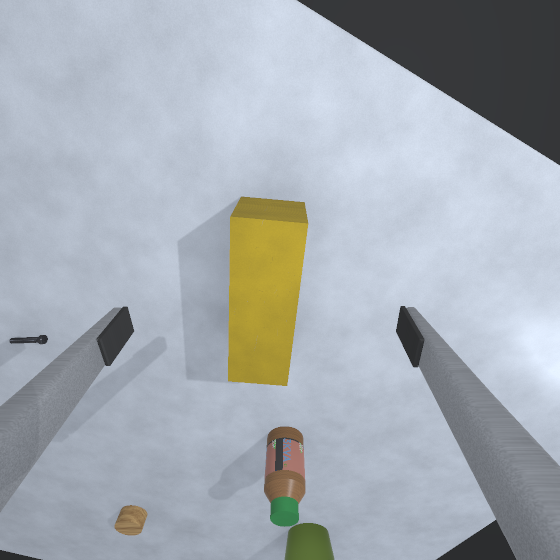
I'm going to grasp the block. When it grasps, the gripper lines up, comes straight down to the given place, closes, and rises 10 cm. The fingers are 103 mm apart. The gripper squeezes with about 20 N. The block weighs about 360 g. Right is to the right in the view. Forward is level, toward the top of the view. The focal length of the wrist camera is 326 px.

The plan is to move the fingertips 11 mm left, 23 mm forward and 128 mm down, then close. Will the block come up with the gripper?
No

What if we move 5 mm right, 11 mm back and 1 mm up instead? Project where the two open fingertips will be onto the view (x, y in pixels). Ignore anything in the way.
(147, 342) and (405, 343)
